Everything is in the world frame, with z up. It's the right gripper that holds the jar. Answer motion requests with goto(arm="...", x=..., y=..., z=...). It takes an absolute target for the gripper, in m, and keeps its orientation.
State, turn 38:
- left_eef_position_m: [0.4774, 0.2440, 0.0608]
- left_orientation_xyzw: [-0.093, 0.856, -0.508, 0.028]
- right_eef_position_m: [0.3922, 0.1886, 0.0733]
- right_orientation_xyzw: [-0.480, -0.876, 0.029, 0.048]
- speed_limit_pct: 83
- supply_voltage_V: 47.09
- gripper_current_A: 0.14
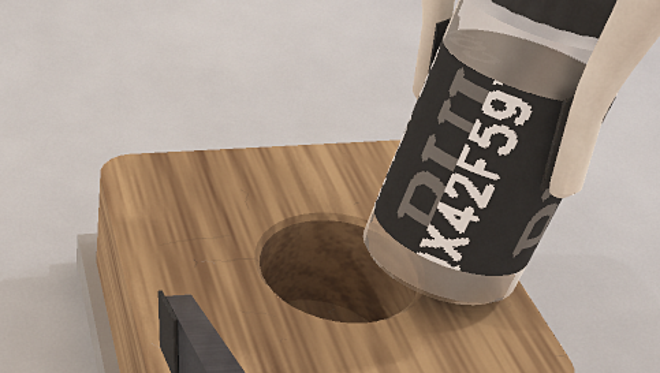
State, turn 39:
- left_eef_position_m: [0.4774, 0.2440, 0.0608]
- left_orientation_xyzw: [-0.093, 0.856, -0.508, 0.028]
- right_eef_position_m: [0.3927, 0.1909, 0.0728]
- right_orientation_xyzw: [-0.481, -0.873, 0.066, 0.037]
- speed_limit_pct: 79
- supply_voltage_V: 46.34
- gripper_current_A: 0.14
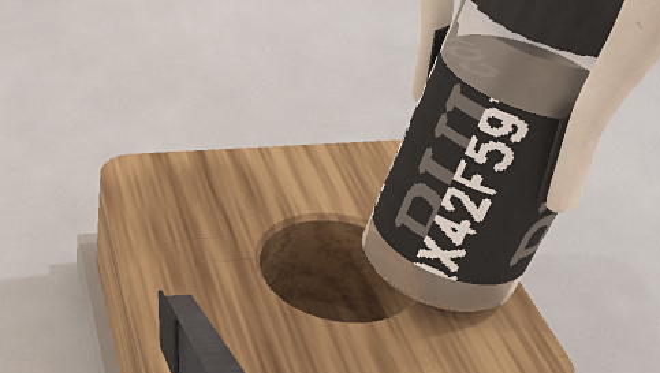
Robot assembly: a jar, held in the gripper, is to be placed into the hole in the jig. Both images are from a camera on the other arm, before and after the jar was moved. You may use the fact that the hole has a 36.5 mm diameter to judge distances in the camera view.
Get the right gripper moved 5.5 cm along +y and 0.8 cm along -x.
goto(arm="right", x=0.3847, y=0.2459, z=0.0728)
